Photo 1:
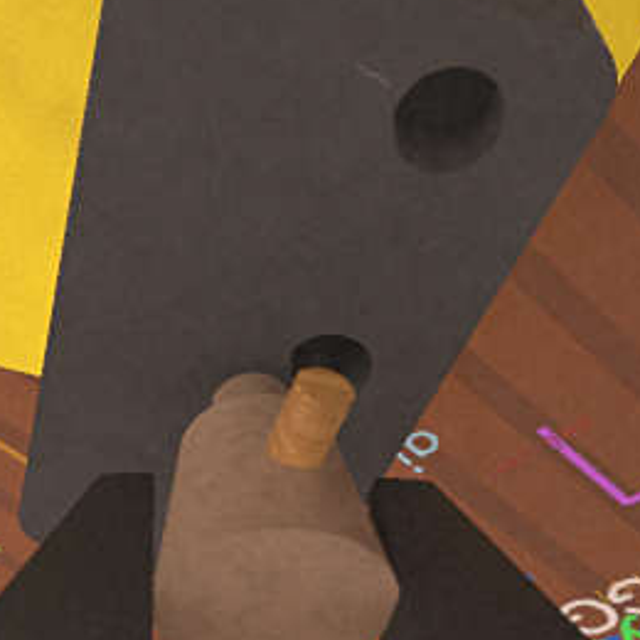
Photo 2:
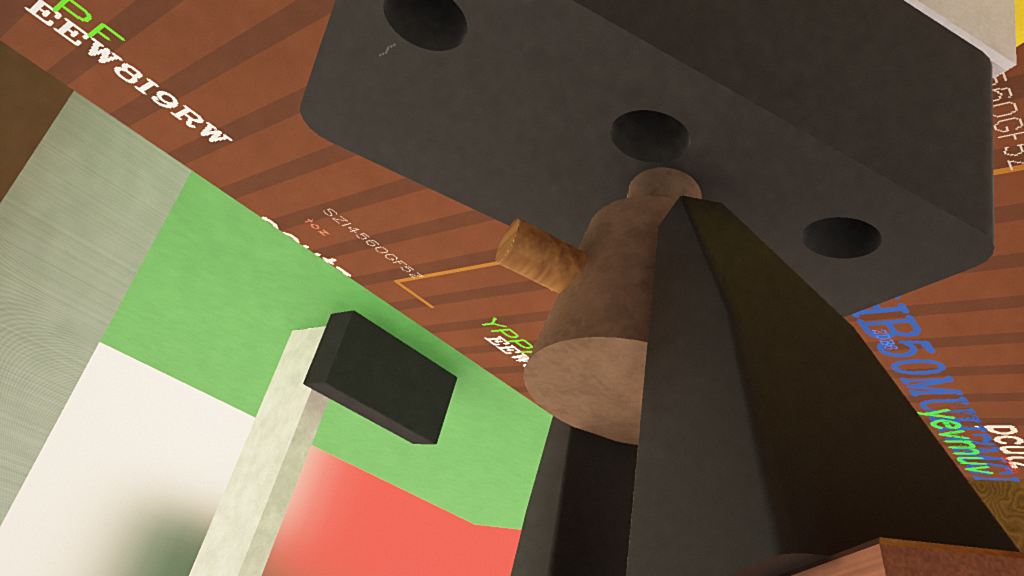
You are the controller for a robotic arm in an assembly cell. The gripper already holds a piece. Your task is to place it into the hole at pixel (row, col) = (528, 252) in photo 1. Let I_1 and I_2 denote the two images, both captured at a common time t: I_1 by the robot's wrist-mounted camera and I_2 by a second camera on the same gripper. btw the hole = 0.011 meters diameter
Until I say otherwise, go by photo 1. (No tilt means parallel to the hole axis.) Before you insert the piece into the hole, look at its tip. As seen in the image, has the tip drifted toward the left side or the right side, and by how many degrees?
The left side, 7 degrees
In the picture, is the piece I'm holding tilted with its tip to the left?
Yes
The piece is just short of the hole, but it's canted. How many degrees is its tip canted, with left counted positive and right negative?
+7°
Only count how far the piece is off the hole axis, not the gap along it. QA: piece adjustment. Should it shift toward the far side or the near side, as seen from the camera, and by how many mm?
Far side, 26.6 mm
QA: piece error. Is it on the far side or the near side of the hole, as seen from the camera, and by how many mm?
Near side, 26.6 mm
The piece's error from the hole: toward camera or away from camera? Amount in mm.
Toward camera, 26.6 mm.
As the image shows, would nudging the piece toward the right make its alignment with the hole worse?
No
